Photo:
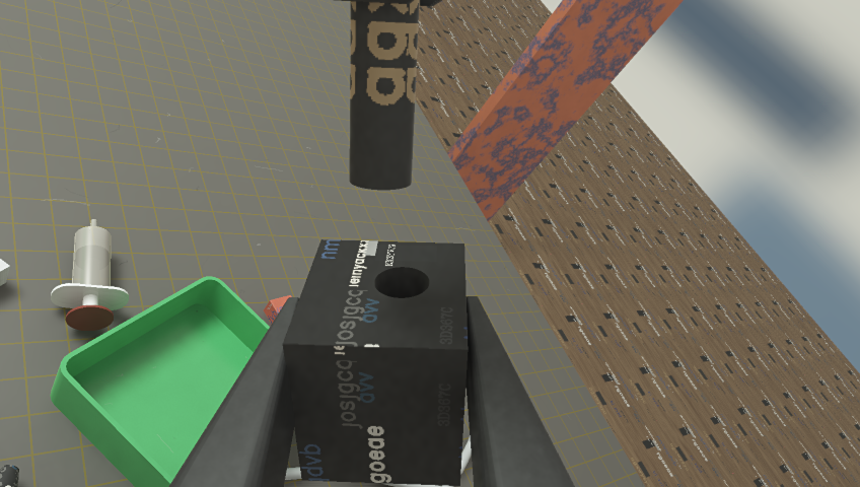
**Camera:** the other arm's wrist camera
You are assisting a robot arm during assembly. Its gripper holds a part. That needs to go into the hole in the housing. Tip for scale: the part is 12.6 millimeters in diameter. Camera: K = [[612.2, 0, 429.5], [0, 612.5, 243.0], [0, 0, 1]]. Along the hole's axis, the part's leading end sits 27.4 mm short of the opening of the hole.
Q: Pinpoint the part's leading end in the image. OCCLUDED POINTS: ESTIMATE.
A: [380, 181]
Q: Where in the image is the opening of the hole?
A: [401, 281]
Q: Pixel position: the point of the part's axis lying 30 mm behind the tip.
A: [384, 25]
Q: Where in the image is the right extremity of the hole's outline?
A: [429, 281]
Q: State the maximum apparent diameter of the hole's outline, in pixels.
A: 55 px
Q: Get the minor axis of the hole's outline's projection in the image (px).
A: 31 px
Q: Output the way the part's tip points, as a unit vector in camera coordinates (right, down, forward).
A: [-0.05, 0.93, 0.35]
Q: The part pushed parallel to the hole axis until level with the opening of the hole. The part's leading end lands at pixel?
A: [384, 292]
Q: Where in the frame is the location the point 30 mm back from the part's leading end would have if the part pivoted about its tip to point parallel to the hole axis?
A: [375, 28]
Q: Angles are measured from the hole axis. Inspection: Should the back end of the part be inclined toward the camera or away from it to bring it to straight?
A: The back end should be inclined 10° toward the camera.
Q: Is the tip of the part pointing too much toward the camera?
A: Yes
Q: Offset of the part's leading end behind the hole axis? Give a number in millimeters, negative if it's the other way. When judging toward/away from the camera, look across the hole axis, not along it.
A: -4.0
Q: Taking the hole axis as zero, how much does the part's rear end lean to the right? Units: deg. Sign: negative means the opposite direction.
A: 3
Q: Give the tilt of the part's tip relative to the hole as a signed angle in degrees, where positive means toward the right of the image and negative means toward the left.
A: -3°
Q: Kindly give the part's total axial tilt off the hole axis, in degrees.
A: 10°
